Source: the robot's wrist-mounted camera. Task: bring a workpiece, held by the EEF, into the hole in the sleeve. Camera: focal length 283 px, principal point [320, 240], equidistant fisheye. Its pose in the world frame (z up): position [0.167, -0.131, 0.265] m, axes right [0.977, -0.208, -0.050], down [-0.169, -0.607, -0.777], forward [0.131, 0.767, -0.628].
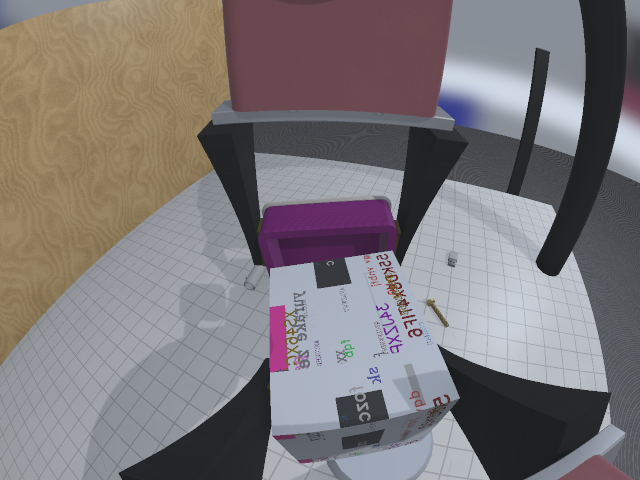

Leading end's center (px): [335, 300]
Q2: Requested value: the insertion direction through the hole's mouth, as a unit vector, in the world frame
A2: [0.21, 0.97, 0.07]
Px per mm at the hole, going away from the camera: 1.1
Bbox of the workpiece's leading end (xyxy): [270, 250, 392, 338]
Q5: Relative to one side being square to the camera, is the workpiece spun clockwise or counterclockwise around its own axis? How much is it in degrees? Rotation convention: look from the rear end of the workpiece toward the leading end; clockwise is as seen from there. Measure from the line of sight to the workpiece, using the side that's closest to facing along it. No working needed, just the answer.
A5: Clockwise, 5°
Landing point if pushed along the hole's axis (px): [334, 271]
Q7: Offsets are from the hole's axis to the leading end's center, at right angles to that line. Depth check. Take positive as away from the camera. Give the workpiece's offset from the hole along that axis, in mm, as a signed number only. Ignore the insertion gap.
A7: -3.7
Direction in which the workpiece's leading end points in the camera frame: [-0.12, -0.58, 0.80]
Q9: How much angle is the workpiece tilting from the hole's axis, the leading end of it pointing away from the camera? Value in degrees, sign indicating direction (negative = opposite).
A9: 7
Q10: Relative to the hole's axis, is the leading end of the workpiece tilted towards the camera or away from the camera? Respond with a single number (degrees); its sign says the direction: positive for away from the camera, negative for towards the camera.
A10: 7
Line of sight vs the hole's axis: 50°
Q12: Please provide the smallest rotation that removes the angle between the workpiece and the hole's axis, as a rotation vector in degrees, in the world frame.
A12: [7, -1, -7]
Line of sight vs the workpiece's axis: 49°
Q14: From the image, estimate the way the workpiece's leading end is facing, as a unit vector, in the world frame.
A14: [0.09, 1.00, -0.05]
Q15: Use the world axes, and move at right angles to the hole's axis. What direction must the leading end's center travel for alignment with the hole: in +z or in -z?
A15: -z
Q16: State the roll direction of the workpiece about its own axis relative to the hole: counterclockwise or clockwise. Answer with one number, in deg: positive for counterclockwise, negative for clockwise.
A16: 0
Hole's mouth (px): [330, 275]
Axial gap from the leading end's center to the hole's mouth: 20.9 mm
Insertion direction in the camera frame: [0.00, -0.68, 0.73]
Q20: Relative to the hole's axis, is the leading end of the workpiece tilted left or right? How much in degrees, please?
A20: Left, 7°
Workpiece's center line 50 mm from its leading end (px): [353, 385]
